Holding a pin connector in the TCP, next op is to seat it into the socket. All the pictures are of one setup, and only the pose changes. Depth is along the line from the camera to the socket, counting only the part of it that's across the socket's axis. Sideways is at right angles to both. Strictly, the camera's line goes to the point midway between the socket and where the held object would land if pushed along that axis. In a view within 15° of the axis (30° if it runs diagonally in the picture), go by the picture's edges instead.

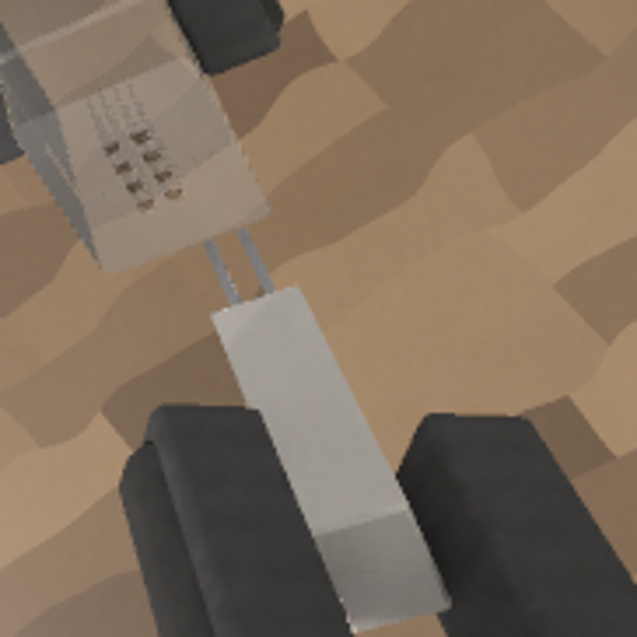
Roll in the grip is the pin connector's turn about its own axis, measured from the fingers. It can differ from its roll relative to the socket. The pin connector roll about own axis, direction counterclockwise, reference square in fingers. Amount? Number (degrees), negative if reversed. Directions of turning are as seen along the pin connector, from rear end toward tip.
30
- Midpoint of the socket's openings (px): (144, 173)
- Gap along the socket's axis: 11.6 mm

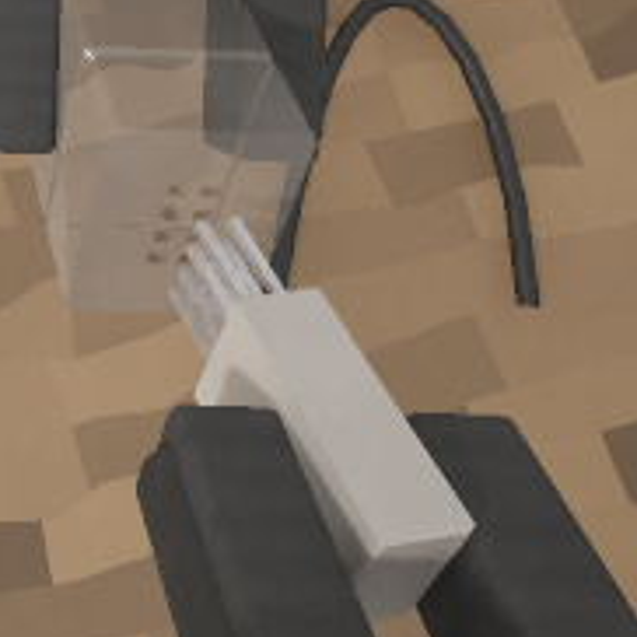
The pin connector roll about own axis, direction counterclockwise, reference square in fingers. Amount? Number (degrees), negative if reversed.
0
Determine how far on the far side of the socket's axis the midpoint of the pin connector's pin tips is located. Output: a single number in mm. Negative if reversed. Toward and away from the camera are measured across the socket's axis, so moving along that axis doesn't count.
-1.4
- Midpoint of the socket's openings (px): (183, 227)
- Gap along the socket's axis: 4.3 mm
